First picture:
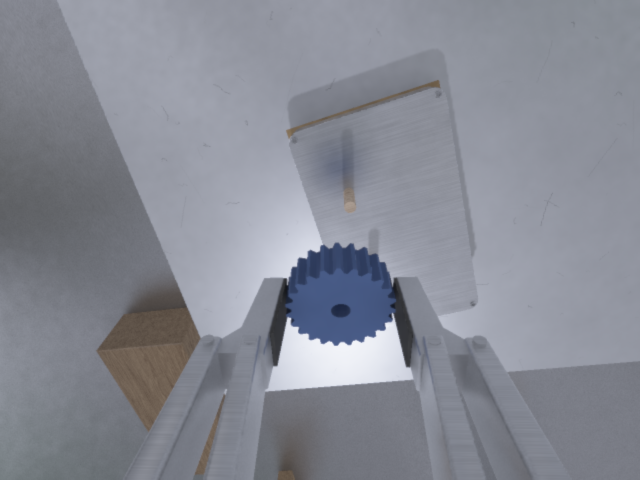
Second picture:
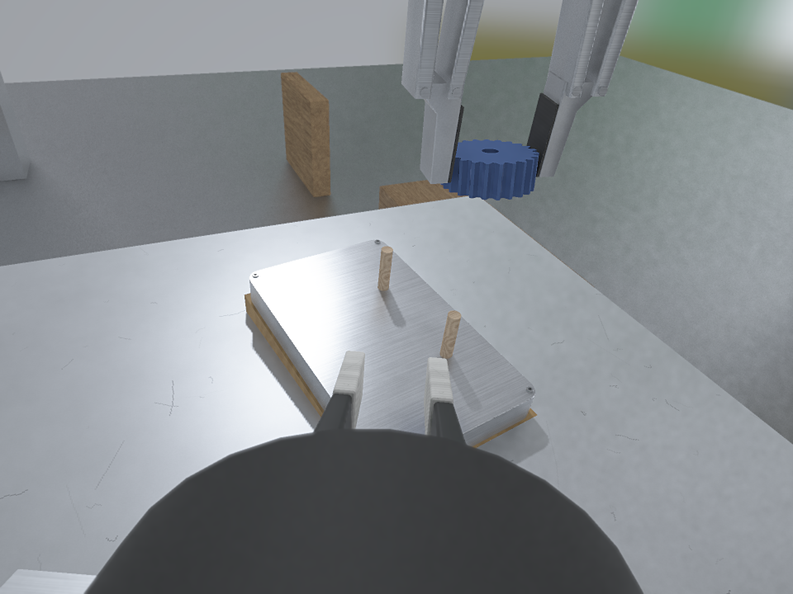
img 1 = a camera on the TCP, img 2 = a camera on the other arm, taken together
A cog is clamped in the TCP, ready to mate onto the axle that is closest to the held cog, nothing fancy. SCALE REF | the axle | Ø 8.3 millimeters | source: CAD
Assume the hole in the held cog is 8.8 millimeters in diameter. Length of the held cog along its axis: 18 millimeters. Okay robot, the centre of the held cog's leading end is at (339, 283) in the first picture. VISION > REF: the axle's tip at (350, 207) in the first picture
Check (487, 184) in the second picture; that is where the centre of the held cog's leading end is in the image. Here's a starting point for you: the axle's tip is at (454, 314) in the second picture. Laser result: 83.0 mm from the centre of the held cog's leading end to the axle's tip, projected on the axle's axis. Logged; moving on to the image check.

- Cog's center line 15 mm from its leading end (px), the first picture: (340, 305)
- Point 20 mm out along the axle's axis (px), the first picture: (351, 217)
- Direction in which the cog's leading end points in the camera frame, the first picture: [0.01, -0.58, 0.81]
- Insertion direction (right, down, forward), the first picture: [0.04, -0.42, 0.91]
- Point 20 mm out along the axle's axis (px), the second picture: (460, 289)
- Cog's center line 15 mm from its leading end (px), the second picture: (489, 156)
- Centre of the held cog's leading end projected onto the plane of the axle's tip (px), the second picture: (460, 303)
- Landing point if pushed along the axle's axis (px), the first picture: (338, 220)

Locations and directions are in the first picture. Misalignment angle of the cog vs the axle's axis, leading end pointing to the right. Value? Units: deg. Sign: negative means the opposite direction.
-1

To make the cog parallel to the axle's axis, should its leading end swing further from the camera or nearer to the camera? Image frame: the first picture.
Further

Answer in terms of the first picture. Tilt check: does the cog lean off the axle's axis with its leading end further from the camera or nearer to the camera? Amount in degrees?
Nearer, 11°

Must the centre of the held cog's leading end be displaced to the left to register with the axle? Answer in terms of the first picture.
No

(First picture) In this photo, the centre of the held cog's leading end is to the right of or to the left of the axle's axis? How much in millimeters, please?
Left, 8.5 mm

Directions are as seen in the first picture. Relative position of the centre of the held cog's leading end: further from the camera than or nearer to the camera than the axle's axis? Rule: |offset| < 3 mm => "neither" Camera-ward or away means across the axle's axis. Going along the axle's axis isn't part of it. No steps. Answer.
Further

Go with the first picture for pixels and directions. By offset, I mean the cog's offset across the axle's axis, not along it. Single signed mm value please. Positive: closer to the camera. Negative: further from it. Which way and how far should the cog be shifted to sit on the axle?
9.2

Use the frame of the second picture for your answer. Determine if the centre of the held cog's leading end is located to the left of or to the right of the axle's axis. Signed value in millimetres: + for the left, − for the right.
-2.2

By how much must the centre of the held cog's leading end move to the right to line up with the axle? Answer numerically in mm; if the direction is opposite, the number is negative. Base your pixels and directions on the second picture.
-2.2
